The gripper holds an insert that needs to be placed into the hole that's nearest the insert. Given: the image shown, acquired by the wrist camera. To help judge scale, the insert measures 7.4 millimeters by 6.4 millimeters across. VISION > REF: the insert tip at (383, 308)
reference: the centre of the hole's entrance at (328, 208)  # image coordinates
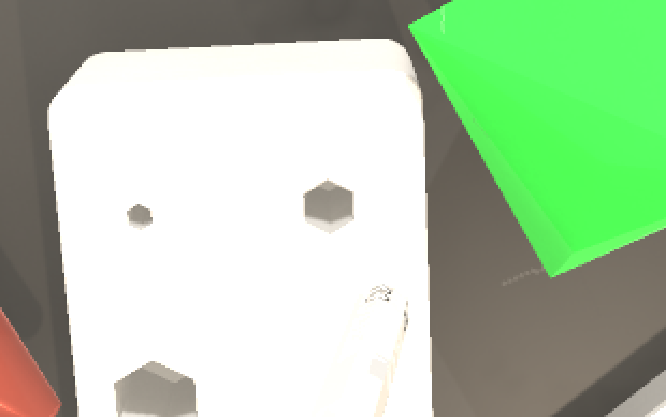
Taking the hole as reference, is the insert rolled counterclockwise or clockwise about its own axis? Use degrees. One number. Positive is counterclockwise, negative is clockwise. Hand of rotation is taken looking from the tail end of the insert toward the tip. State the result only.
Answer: -1
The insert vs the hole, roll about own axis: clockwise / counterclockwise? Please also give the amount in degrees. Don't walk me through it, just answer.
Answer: clockwise, 1°
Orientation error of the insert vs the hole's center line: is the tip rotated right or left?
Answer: right
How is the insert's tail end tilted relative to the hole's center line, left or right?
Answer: left
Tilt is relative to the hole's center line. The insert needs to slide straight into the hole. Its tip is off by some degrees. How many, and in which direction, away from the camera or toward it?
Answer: 2 degrees, away from the camera.
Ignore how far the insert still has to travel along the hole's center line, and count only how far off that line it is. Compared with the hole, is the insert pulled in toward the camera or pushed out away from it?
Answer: Pushed out
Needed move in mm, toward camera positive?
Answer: 3.6 mm
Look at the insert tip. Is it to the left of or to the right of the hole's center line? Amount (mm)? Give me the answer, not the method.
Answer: right, 6.5 mm
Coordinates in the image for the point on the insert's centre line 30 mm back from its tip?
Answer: (352, 401)
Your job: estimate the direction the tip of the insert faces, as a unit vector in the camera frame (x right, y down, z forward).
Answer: [0.17, -0.24, 0.96]
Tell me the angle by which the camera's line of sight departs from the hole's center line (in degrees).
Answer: 17°
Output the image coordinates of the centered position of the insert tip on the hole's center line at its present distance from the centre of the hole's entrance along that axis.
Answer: (330, 285)
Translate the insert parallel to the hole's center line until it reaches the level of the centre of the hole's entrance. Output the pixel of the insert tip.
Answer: (373, 228)
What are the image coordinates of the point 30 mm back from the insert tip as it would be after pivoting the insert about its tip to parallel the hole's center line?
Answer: (396, 409)
